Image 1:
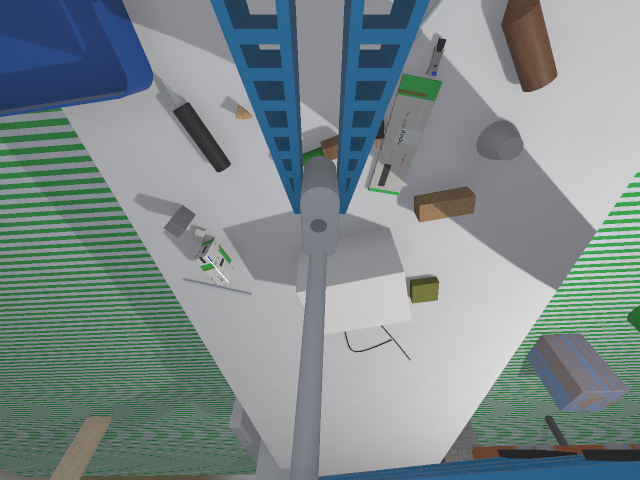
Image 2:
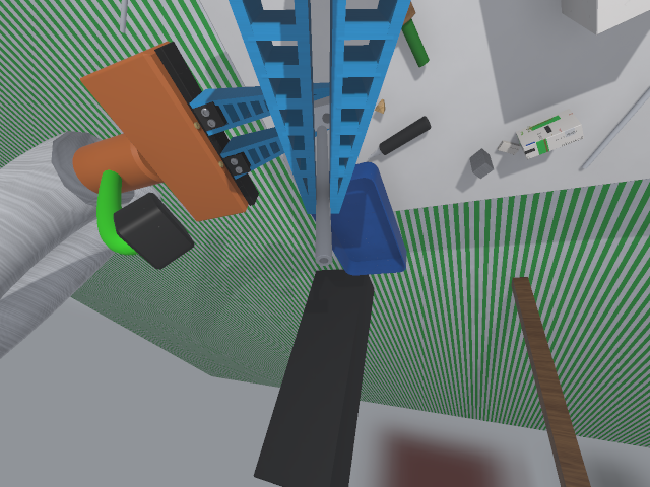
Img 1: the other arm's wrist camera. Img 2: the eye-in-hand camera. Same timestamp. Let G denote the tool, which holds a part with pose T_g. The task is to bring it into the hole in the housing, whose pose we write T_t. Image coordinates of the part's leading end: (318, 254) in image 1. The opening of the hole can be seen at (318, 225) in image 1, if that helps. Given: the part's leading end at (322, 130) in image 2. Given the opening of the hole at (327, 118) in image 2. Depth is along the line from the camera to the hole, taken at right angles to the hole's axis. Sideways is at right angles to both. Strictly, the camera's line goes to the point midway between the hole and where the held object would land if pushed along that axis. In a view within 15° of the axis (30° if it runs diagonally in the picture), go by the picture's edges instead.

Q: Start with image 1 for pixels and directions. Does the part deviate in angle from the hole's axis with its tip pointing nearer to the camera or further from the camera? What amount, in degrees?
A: 11 degrees nearer
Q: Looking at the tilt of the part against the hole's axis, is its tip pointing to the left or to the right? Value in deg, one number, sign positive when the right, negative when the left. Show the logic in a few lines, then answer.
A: Tip at (318, 254)
50 mm back along its center line: (308, 412)
If it were straight, that would be at (317, 402)
The difference has a component of 9.4 px to the left
At about 4.08 px/mm, that's 9.4 / 4.08 = 2.3 mm
Its tail end leans asin(2.3 / 50) = 3° that way, so its tip points to the right
Final answer: 3
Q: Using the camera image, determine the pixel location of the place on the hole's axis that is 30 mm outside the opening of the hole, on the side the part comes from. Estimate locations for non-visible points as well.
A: (318, 279)
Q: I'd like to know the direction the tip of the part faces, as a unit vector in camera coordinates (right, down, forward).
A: [0.05, -0.78, 0.62]
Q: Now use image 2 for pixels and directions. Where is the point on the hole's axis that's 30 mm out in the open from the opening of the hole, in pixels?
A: (318, 139)
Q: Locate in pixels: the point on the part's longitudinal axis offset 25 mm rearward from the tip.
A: (322, 149)
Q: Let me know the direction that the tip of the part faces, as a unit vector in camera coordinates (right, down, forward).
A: [-0.01, -0.74, 0.67]
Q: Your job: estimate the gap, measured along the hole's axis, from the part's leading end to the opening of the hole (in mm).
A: 17.9
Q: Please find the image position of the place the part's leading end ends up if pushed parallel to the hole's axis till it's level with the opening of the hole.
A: (327, 118)
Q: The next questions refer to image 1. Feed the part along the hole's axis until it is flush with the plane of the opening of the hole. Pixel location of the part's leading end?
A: (318, 225)
